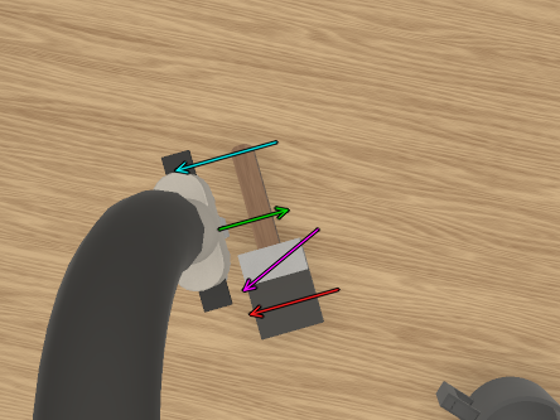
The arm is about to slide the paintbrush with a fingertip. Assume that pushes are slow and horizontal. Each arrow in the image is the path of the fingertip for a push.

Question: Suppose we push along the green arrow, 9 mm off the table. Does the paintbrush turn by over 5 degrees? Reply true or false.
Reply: true
